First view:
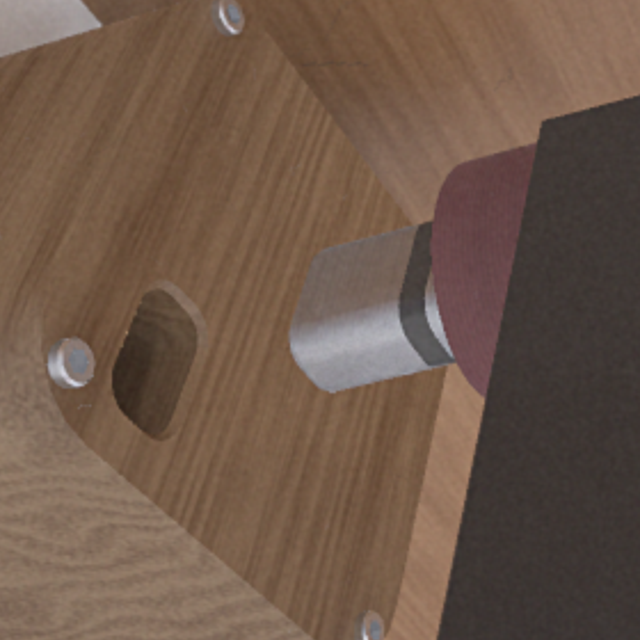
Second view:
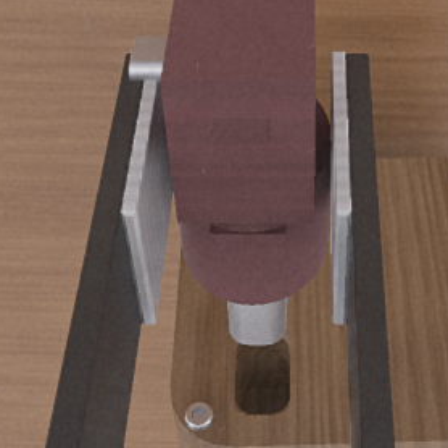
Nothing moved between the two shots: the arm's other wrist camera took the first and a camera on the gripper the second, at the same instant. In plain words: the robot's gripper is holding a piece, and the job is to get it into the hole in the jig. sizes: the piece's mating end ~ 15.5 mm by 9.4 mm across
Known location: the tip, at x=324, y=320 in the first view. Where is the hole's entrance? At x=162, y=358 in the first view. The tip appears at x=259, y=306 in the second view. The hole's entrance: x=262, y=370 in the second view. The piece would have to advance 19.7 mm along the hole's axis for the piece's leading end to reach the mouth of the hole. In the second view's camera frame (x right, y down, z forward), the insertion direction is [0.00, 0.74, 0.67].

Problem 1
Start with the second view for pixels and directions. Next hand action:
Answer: It's lined up and straight, so slide it straight in.
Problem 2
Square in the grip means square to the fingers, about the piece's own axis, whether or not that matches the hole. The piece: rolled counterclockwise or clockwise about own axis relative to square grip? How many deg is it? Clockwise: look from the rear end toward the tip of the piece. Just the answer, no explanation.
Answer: 0°
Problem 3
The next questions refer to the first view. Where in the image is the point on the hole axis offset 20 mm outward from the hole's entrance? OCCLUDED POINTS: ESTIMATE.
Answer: x=326, y=319
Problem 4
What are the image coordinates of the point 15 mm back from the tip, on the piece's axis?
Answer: x=454, y=287
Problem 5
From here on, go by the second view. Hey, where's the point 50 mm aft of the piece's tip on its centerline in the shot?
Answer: x=248, y=82
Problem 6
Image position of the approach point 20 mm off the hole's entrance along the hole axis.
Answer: x=259, y=305
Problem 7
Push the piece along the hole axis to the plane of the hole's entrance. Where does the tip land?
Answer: x=262, y=371
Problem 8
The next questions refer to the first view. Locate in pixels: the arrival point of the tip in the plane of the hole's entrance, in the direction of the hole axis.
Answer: x=162, y=359
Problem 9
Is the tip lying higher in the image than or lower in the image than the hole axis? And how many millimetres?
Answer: 0 mm
